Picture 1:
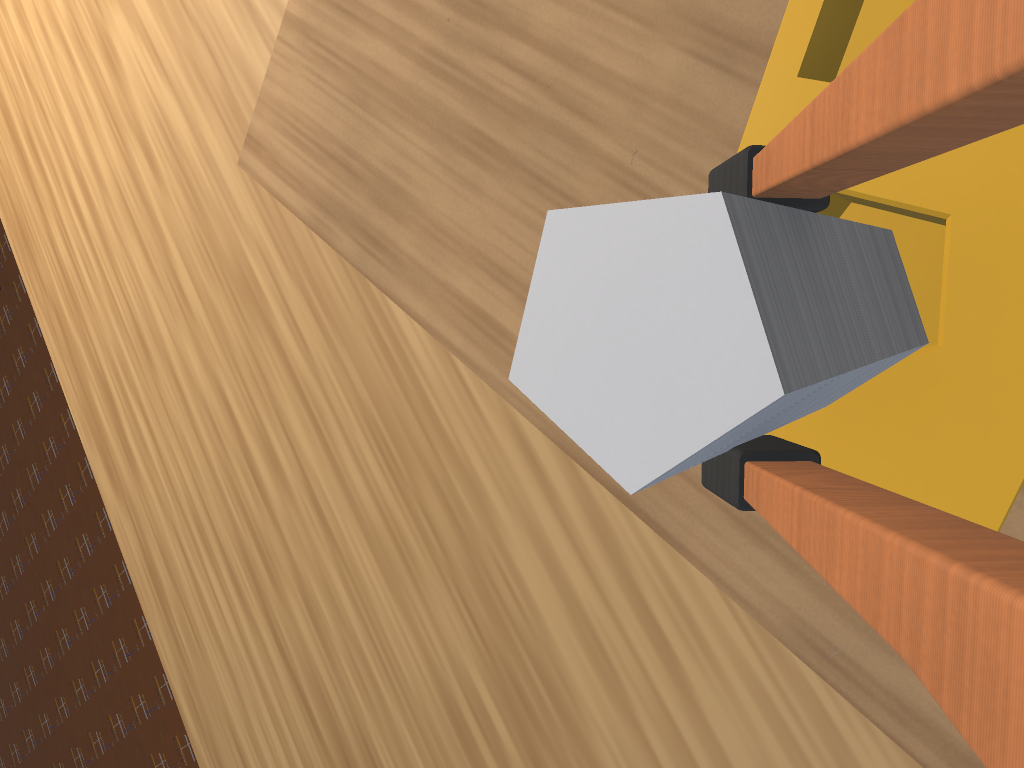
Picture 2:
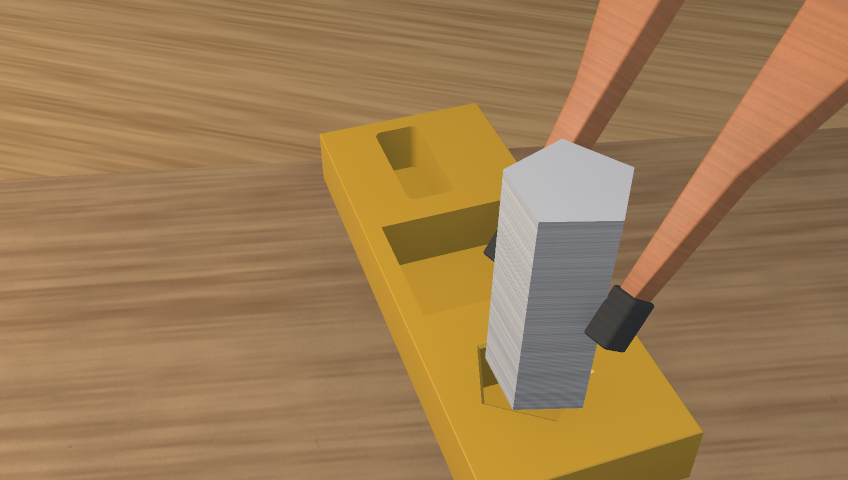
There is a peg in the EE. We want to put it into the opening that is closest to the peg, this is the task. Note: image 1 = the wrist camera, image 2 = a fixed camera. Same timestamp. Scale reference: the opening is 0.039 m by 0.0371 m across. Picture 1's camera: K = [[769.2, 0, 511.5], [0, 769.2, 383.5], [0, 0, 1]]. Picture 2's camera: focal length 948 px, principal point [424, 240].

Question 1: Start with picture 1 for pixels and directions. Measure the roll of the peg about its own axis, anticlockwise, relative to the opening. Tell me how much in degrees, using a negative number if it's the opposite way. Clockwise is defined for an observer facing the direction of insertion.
19
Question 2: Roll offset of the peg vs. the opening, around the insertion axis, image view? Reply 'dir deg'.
ccw 19
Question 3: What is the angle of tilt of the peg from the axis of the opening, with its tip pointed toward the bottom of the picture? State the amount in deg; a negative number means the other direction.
-2
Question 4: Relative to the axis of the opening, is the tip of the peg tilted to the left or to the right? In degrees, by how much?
right, 1°
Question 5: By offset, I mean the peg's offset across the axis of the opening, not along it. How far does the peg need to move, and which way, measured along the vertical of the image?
6.2 mm toward the top
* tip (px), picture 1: [828, 312]
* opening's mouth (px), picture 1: [850, 282]
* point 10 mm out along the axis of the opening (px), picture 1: [837, 280]
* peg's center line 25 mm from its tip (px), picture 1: [787, 317]
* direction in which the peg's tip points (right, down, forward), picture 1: [0.61, -0.11, 0.79]
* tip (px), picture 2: [541, 370]
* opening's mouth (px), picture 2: [531, 372]
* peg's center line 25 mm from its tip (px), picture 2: [549, 320]
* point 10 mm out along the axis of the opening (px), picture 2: [533, 353]
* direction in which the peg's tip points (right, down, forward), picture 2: [-0.02, 0.72, 0.70]
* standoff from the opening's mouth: 8.4 mm
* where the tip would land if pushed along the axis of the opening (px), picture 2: [539, 386]
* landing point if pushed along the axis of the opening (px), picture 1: [839, 312]
